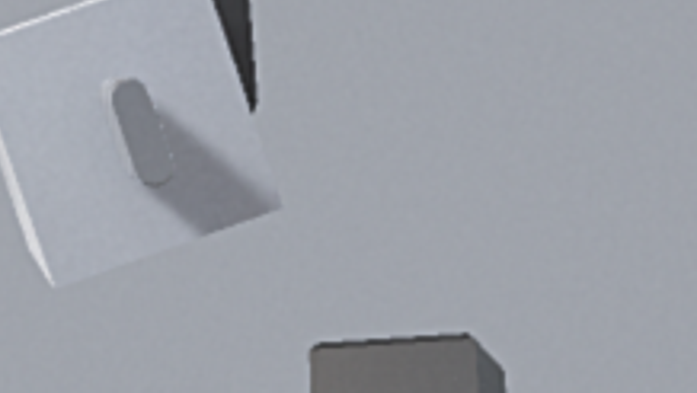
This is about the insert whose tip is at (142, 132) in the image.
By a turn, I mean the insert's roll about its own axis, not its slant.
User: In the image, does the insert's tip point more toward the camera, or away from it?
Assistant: Toward
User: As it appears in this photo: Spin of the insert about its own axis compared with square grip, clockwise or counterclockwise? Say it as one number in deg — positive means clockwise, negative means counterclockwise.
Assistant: -7
